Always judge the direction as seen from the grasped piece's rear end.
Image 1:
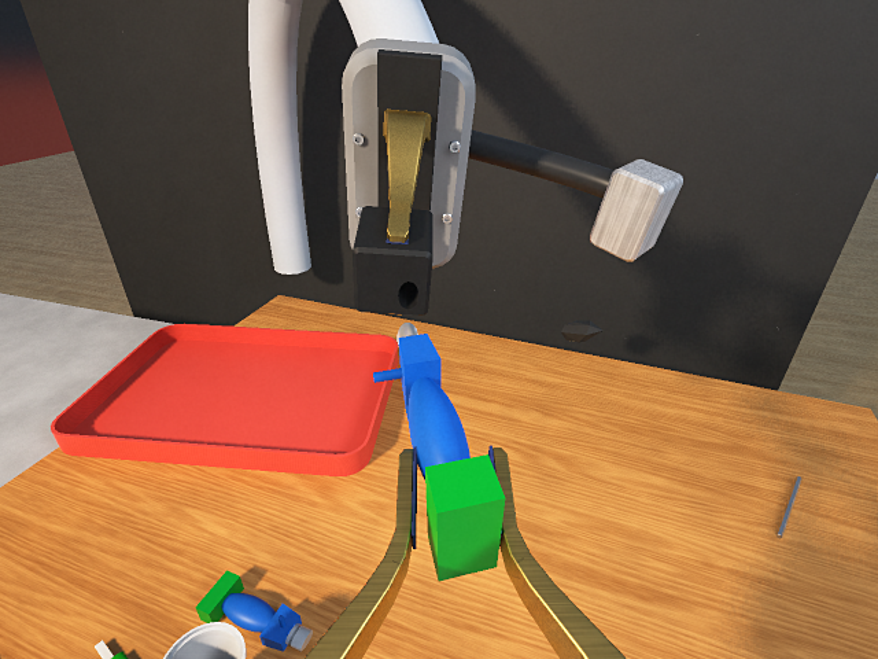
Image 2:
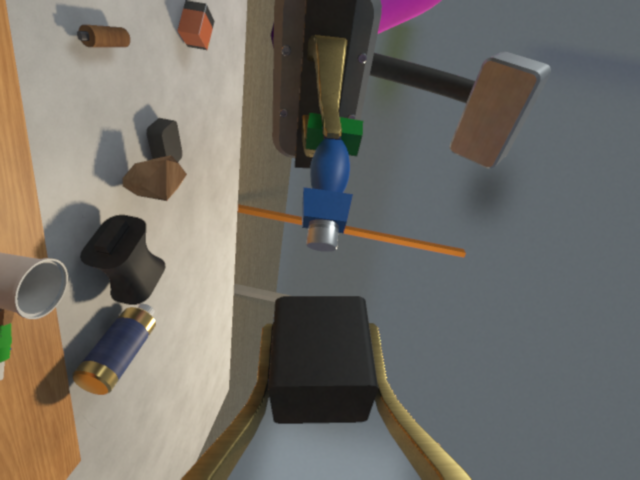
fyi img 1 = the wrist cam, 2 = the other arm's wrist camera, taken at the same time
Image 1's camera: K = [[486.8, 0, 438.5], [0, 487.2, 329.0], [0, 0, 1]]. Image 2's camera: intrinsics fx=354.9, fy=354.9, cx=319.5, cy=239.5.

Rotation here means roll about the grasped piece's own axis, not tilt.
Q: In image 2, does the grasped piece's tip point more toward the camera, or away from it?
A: toward
